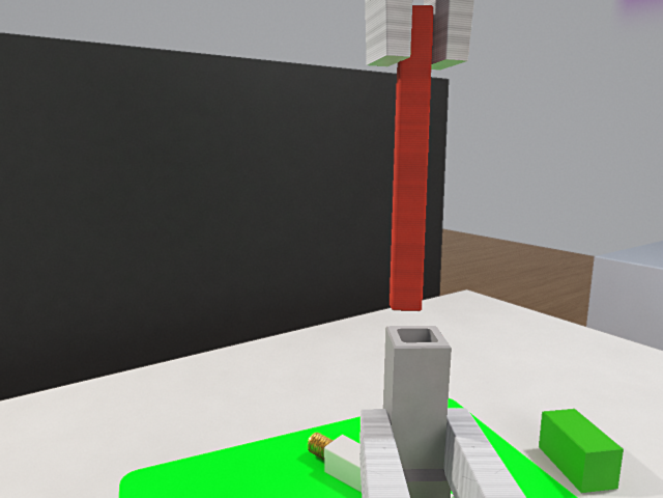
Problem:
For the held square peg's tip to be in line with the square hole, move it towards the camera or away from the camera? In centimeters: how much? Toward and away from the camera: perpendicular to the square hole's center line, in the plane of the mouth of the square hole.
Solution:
Towards, 1.6 cm

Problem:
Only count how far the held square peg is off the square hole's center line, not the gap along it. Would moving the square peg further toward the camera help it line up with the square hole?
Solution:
Yes

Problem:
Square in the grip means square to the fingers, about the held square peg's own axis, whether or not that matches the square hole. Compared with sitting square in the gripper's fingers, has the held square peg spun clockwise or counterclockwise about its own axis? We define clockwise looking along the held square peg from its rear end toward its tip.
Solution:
Clockwise

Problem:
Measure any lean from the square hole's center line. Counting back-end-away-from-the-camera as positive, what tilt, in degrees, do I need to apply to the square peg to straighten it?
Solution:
-7 degrees

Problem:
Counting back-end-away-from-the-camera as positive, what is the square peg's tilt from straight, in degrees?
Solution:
7 degrees

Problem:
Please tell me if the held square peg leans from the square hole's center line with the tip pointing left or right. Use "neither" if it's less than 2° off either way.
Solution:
neither
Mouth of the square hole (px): [416, 335]
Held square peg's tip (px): [405, 308]
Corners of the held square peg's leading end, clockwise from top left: [389, 304], [418, 305], [422, 311], [391, 311]
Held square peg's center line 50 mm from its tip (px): [412, 109]
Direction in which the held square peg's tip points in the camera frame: [-0.02, 1.00, 0.10]
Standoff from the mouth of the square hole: 0.1 cm
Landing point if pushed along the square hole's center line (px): [405, 310]
